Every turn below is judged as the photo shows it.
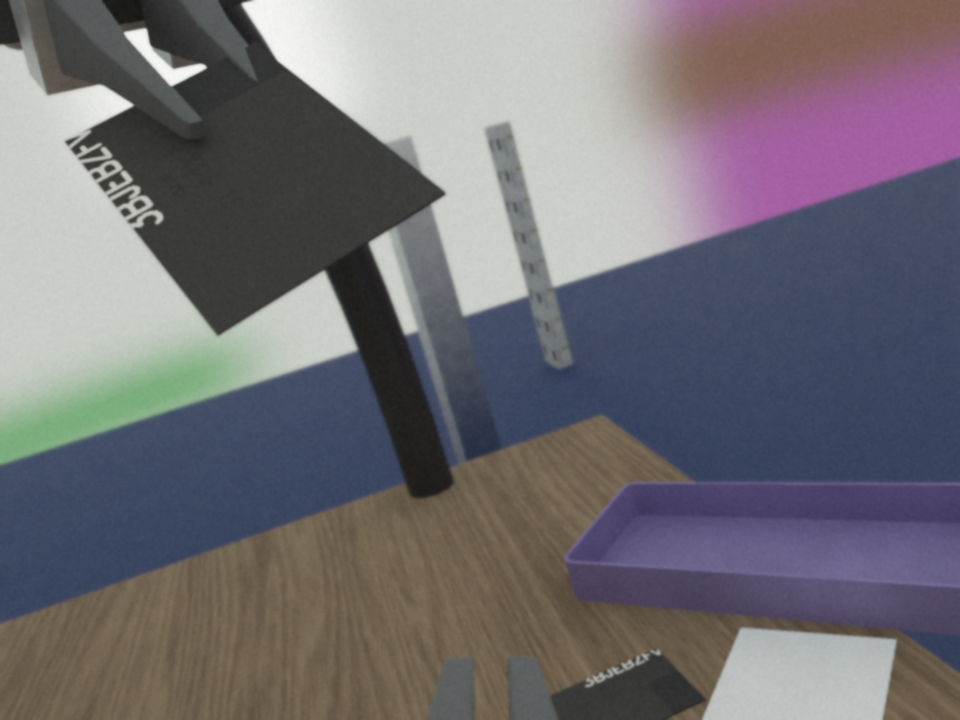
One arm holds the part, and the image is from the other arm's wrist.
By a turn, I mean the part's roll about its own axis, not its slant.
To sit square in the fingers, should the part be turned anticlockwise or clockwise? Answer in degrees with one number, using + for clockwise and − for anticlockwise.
16
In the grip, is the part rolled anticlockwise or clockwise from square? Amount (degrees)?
16° anticlockwise
